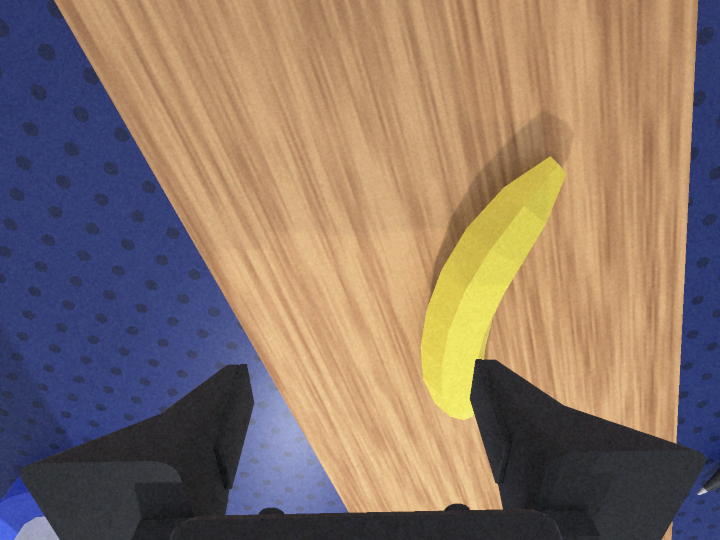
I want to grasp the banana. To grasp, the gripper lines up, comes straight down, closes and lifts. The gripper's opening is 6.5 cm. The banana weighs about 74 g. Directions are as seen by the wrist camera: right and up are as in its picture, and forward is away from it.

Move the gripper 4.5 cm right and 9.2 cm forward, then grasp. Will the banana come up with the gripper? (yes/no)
yes

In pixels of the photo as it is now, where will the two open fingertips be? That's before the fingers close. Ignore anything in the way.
(384, 336) and (513, 334)

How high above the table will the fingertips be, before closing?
0.9 cm

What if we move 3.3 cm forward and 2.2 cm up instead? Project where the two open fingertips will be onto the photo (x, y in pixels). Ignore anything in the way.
(273, 299) and (448, 295)

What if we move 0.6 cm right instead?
(273, 383) and (494, 378)
